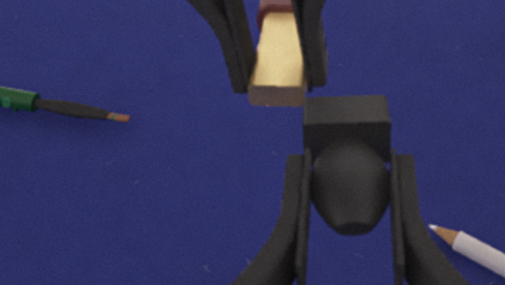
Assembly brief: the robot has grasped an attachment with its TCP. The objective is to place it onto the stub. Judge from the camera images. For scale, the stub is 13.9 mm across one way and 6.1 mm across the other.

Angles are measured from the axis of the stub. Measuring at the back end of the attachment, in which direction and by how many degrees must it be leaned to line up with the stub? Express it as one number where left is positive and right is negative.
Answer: +3°
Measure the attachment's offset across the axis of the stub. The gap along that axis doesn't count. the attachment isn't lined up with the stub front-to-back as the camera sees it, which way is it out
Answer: back, away from the camera
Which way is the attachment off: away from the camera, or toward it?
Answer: away
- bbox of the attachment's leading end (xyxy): [302, 93, 386, 138]
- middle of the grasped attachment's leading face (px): (344, 116)
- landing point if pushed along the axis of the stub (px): (344, 111)
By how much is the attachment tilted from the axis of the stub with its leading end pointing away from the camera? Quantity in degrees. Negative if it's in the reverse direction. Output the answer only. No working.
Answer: -1
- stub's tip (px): (276, 95)
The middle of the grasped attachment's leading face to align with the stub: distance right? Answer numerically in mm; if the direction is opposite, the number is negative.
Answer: -17.1
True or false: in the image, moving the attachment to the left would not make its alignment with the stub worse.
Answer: True
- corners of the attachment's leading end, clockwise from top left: (302, 96), (386, 93), (385, 135), (304, 138)
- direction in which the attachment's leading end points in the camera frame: [-0.07, -0.49, 0.87]
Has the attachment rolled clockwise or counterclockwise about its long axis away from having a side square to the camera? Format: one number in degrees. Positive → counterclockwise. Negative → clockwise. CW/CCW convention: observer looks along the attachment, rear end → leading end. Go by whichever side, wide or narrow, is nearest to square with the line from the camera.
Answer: -4
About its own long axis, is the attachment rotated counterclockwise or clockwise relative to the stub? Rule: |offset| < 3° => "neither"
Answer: neither
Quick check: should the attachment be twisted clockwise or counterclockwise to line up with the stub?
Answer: clockwise
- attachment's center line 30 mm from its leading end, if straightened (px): (344, 198)
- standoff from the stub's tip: 2.3 mm
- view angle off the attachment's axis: 36°
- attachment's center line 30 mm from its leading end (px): (351, 201)
